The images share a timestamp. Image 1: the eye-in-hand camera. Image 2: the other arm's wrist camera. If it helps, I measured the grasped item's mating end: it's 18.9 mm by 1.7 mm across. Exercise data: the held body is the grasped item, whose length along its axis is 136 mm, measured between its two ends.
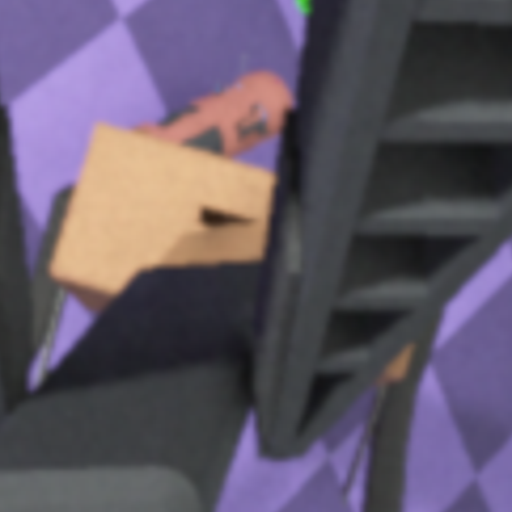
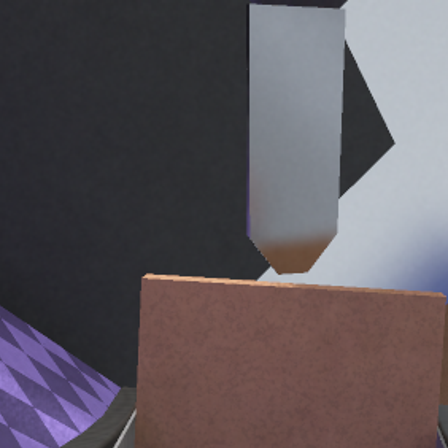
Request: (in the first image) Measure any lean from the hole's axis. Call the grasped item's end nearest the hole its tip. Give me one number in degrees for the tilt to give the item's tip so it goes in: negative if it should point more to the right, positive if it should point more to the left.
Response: +7°
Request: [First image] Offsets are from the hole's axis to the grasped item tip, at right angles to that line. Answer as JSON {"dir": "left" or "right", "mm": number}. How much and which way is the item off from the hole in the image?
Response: {"dir": "left", "mm": 1.8}
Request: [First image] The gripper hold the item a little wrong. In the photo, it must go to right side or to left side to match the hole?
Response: Right side
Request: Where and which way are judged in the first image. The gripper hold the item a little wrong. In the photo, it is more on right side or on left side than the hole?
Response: Left side
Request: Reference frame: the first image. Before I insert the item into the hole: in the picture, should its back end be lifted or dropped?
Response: Lifted
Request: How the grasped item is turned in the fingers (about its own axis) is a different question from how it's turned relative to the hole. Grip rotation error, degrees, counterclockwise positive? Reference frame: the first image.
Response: +6°
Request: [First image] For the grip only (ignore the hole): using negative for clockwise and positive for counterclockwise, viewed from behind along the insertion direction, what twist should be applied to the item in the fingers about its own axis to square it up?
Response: -6°
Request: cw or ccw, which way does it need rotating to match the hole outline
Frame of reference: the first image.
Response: cw
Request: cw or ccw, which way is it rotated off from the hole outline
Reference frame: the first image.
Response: ccw
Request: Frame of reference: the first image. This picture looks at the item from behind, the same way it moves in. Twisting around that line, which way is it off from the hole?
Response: Counterclockwise.
